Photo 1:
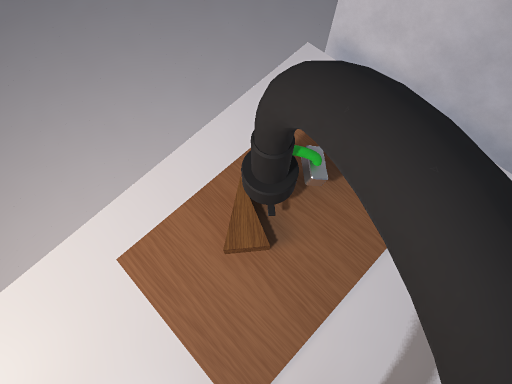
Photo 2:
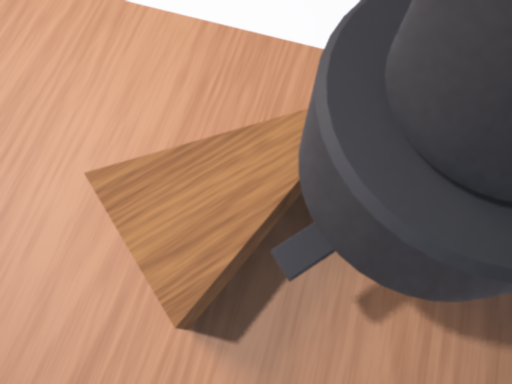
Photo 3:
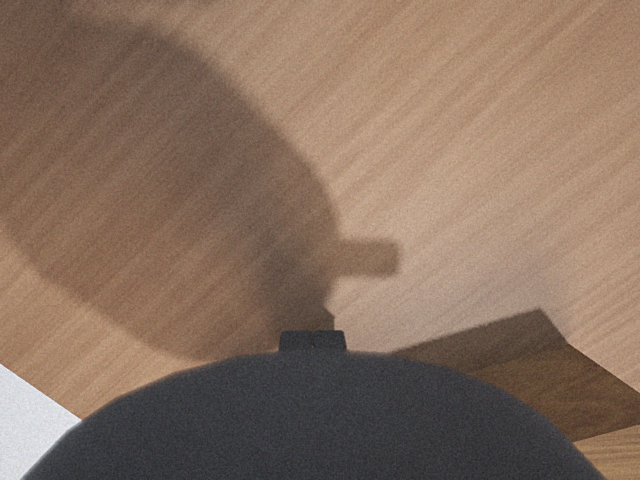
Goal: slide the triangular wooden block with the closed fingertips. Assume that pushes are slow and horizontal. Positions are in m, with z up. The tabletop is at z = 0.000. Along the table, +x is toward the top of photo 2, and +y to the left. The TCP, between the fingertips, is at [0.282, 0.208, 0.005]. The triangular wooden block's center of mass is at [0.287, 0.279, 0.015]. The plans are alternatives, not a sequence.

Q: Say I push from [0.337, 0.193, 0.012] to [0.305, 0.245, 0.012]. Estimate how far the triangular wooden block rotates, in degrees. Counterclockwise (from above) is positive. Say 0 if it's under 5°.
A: 17

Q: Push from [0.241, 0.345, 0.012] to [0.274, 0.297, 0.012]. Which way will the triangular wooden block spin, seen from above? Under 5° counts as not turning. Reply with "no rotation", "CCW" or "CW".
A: no rotation

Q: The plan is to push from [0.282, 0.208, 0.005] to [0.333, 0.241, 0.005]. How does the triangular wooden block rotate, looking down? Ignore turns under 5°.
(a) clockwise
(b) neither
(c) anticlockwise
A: c

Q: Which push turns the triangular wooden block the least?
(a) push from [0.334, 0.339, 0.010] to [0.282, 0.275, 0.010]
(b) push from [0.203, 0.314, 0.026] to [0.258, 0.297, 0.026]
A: (b)

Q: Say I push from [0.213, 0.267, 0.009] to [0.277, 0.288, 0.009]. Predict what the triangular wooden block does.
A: It slides, and turns clockwise by about 20° (seen from above).

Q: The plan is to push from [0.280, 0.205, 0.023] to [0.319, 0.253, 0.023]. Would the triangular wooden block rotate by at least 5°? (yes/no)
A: yes

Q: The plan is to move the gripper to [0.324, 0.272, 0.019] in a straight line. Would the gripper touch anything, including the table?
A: Yes.

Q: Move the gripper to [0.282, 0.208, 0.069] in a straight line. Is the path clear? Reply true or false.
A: true

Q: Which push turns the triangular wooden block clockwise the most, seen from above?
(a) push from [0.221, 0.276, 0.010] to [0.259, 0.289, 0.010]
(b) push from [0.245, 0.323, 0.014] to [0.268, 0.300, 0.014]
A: (a)
